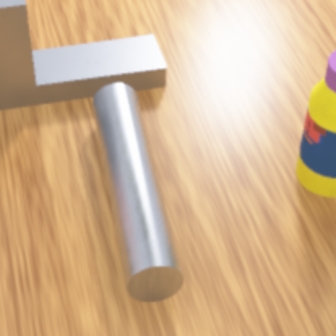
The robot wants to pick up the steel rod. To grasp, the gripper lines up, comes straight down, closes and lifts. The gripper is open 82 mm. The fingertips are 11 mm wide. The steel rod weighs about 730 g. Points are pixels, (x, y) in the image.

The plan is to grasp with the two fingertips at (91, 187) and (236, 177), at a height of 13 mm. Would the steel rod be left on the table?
No
